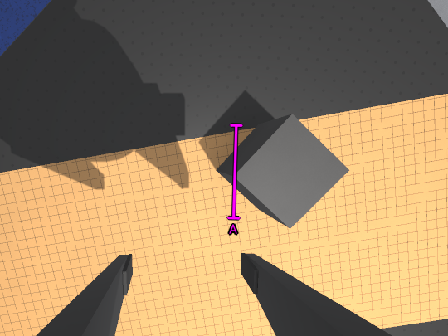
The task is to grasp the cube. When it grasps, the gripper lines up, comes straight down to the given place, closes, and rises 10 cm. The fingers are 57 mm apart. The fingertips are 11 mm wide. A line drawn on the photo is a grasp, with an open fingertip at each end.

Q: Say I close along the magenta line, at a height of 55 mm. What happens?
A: The fingers miss it, and close on air.
